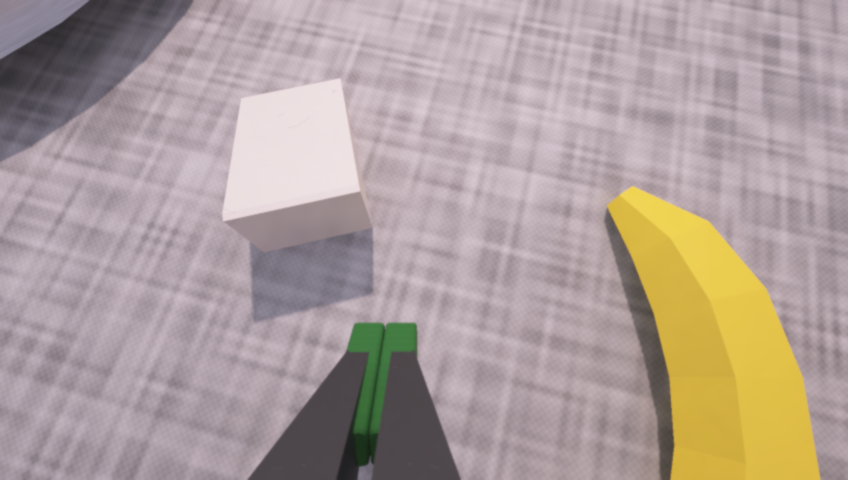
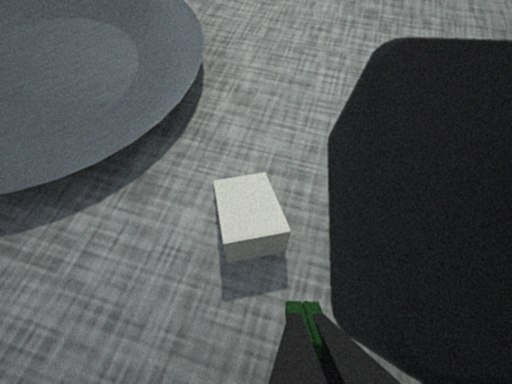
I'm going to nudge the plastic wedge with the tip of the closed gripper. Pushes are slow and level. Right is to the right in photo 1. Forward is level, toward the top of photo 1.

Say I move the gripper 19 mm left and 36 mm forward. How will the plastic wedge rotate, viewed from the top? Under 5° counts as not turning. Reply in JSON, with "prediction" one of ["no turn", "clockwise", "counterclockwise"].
{"prediction": "no turn"}
